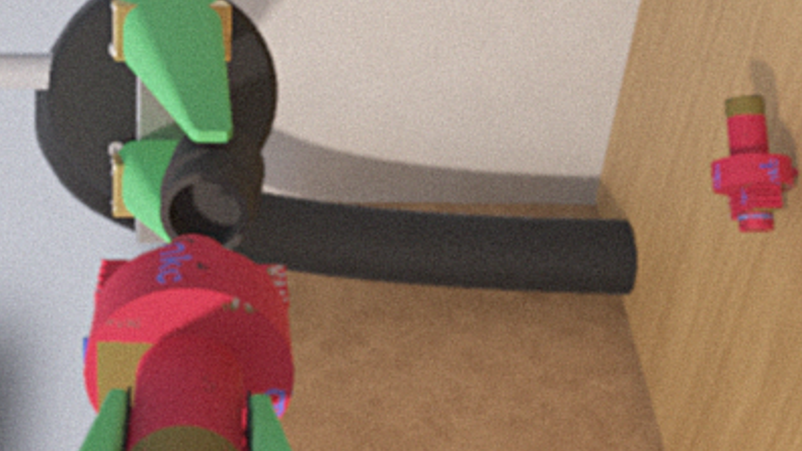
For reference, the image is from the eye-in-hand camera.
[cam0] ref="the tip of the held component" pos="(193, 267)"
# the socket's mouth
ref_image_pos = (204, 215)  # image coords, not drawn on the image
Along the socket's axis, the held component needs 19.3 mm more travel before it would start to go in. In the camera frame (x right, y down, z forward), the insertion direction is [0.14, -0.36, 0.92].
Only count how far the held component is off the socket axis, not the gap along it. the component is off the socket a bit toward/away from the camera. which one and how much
away, 2 mm
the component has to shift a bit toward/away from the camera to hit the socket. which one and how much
toward, 2 mm
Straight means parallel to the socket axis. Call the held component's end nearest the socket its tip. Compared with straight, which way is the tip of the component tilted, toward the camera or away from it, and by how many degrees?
Toward the camera, 2°
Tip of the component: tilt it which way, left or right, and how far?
7° to the right
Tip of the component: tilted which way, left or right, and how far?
7° to the left
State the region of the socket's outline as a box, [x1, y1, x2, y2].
[168, 182, 240, 248]
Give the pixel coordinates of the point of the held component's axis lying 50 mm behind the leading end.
(186, 434)
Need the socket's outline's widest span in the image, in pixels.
74 px
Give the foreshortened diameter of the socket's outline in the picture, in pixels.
65 px
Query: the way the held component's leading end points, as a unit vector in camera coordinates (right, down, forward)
[0.02, -0.42, 0.91]
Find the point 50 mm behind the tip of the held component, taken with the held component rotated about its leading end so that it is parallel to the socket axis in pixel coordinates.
(151, 416)
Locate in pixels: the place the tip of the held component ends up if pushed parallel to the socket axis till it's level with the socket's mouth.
(204, 225)
